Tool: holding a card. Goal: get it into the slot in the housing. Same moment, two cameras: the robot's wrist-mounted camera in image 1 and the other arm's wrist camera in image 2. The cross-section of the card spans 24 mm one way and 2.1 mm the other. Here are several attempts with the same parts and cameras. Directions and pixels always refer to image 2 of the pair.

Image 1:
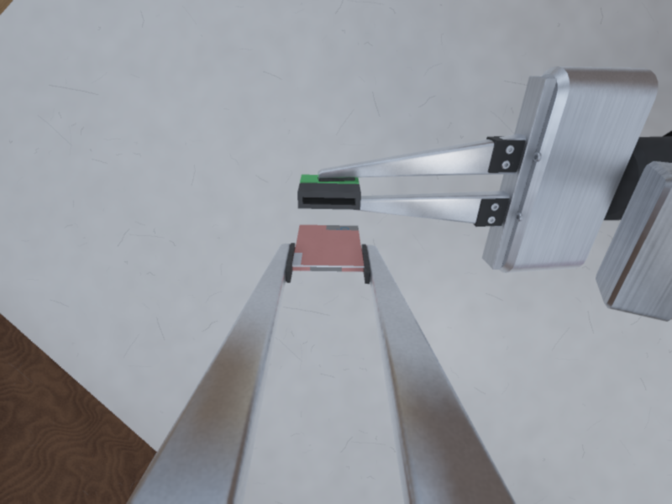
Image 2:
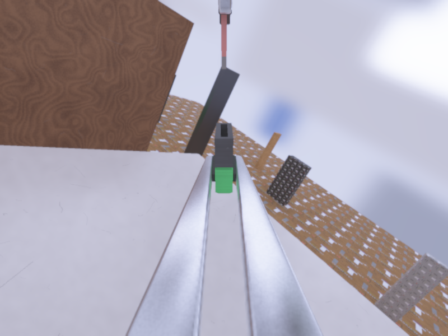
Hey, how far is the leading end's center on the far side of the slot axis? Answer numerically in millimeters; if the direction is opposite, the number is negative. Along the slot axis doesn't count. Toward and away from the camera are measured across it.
0.0
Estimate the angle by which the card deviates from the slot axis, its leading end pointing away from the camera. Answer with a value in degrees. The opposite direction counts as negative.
0
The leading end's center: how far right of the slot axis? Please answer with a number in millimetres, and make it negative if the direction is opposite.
0.0
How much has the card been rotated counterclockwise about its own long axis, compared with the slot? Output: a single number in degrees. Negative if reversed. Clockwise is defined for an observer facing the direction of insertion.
0
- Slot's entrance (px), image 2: (224, 129)
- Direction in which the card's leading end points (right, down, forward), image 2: [0.00, 0.92, 0.40]
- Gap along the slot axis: 28.2 mm

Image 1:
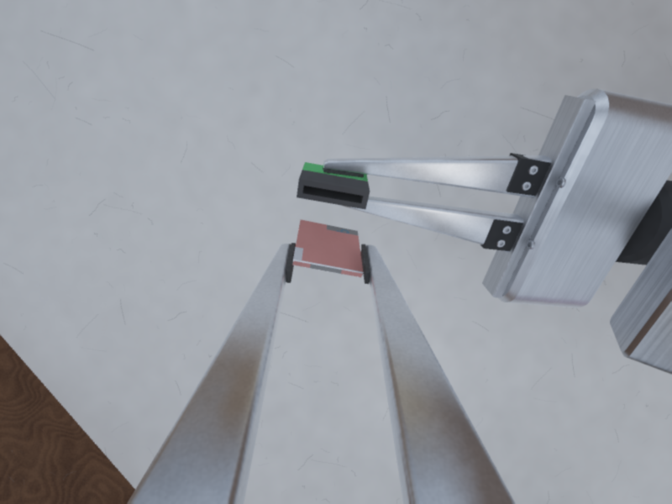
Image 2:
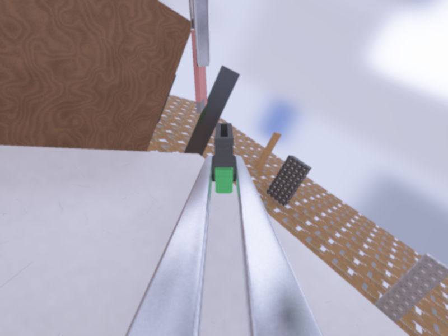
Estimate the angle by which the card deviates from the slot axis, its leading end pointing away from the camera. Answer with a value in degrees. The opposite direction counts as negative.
2
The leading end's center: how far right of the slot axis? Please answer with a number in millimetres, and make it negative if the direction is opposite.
-10.3
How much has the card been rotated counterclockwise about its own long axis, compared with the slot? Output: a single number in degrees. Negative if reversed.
-3
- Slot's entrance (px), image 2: (224, 129)
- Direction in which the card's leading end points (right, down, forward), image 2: [0.02, 0.90, 0.43]
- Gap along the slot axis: 10.9 mm

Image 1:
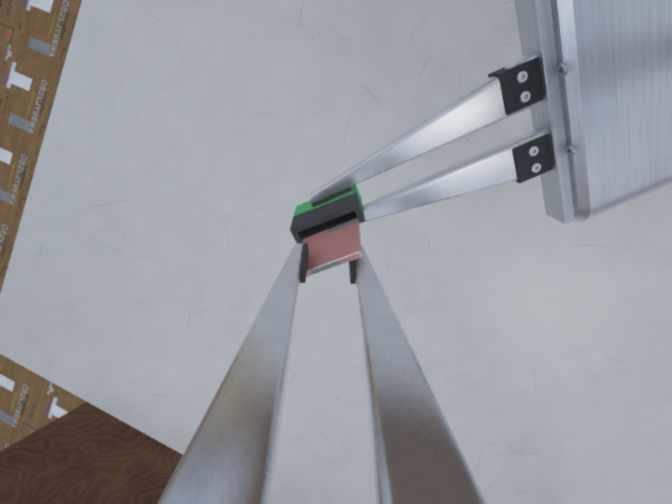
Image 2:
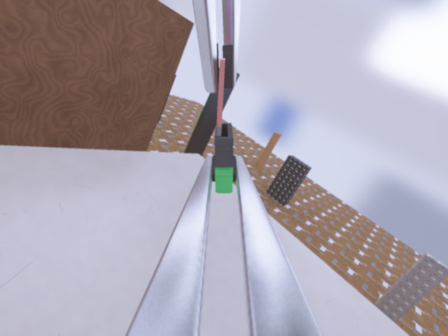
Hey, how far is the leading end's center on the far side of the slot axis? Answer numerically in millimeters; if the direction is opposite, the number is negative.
-0.7
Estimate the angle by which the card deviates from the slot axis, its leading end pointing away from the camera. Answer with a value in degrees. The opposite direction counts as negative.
0
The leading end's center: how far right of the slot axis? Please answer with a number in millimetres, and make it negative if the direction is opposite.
-2.5
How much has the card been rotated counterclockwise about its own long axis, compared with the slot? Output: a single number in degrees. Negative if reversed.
1
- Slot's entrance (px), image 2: (224, 129)
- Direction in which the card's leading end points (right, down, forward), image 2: [-0.05, 0.92, 0.39]
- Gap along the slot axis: 0.2 mm

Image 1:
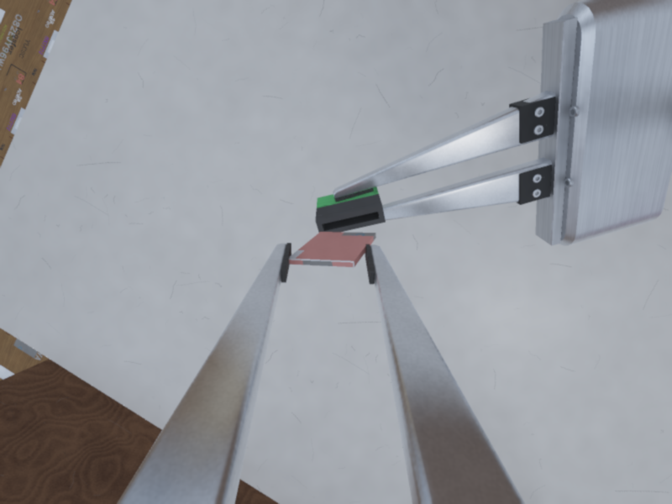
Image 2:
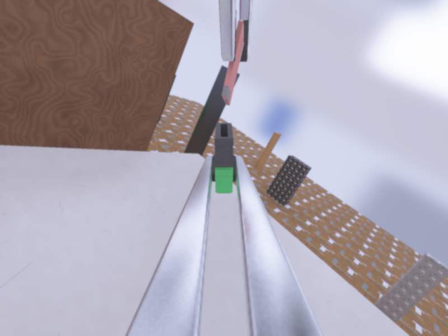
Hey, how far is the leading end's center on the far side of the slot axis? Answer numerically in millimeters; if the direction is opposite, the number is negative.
1.7
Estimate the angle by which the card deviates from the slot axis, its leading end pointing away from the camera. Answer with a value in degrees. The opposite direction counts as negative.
-17
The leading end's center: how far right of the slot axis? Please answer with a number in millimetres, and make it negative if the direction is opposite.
1.0
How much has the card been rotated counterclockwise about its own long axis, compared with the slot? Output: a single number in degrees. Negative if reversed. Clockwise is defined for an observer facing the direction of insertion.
-7
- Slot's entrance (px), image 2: (224, 129)
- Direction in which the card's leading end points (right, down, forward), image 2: [-0.22, 0.97, 0.11]
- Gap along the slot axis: 13.6 mm

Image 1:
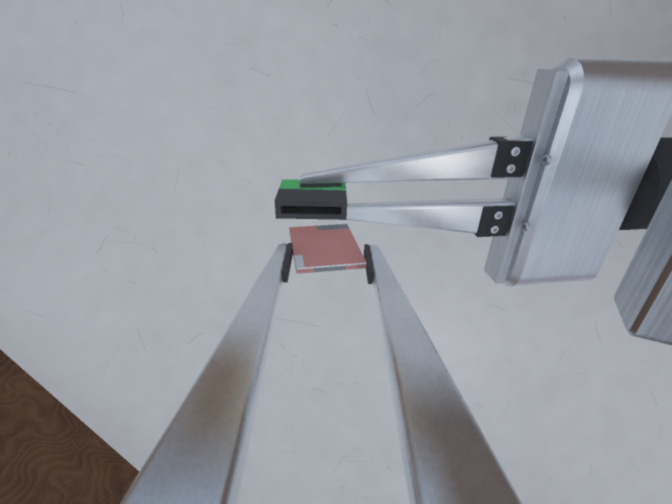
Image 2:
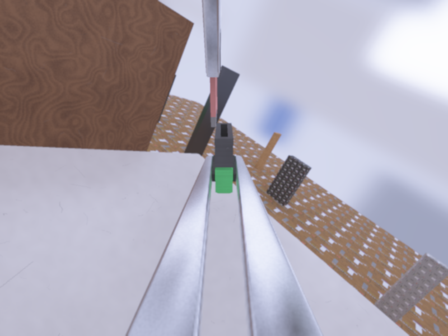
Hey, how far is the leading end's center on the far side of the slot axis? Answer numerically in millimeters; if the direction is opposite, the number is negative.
-3.3
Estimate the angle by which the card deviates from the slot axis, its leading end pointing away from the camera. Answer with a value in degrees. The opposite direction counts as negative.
10
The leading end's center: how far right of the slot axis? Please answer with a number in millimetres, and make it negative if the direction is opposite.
-4.6
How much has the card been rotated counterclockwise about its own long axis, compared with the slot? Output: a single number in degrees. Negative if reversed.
0
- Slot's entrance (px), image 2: (224, 129)
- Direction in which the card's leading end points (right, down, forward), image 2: [0.00, 0.83, 0.55]
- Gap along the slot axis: 7.2 mm
